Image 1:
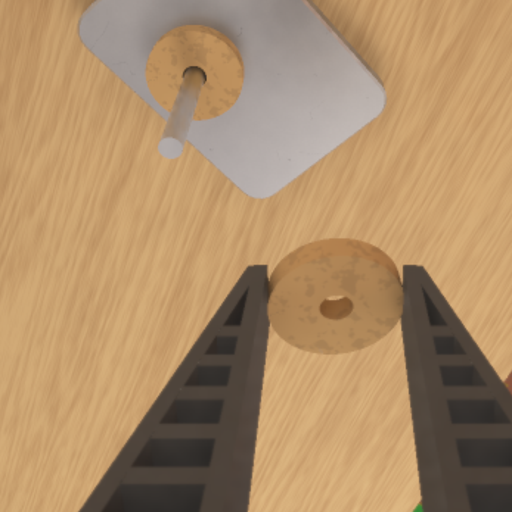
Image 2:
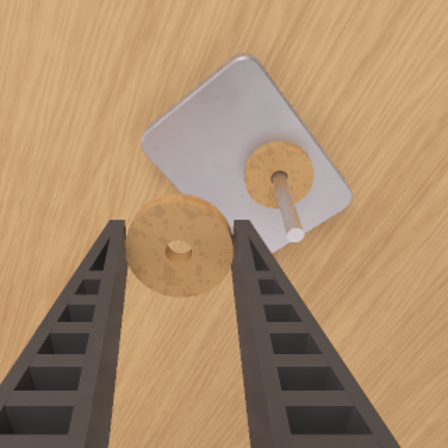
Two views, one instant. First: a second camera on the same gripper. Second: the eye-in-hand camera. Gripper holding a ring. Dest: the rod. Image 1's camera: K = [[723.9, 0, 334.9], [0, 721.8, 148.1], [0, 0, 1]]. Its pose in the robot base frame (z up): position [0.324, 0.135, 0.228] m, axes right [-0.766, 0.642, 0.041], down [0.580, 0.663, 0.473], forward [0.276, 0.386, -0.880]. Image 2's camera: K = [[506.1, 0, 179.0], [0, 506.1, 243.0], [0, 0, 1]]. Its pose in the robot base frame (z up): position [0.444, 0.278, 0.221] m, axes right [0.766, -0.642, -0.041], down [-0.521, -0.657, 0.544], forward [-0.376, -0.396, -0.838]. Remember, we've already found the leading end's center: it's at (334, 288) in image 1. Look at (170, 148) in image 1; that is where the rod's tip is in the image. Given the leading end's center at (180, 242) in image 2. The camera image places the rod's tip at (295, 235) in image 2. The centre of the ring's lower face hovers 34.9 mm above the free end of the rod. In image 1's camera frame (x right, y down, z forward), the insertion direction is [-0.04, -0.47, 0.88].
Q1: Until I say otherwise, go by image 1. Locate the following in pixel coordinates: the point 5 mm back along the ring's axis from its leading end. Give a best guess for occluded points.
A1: (336, 304)

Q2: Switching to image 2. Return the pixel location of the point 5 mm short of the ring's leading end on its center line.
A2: (178, 250)

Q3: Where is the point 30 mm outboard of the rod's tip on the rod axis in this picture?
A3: (309, 285)

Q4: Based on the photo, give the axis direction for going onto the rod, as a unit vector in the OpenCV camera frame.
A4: [0.04, -0.54, 0.84]

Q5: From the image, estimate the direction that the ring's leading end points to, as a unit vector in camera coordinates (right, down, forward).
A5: [0.09, -0.47, 0.88]

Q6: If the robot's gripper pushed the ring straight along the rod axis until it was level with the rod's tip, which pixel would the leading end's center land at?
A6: (184, 187)

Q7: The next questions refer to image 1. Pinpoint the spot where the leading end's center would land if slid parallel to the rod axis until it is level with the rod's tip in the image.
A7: (329, 205)

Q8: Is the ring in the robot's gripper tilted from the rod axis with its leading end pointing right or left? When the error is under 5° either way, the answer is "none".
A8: none

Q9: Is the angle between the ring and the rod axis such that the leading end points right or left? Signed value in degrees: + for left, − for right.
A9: 3

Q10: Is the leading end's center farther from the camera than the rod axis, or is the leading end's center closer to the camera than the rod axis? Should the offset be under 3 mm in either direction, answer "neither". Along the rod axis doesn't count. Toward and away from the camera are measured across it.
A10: farther

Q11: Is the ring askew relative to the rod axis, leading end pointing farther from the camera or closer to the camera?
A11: closer
